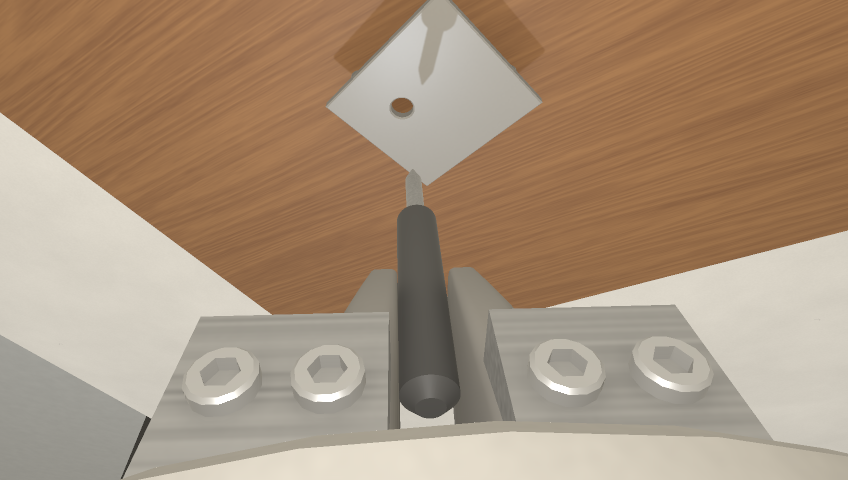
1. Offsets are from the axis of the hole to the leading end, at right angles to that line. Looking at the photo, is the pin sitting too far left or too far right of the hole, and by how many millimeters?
Too far right, 3.9 mm

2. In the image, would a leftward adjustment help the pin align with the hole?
Yes

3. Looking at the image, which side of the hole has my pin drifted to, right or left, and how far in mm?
Right, 3.9 mm

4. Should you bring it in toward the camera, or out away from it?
In toward the camera

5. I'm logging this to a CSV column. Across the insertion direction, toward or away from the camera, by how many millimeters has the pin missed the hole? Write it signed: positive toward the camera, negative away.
-2.5

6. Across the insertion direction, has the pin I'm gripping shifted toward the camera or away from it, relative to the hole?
It has shifted away from the camera.

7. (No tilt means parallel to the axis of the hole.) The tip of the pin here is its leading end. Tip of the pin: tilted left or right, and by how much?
Left by 3°

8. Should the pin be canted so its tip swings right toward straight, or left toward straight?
Right

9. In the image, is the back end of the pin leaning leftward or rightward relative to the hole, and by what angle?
Rightward, 3°

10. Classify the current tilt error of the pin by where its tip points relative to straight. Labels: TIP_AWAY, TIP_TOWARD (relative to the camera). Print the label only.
TIP_AWAY
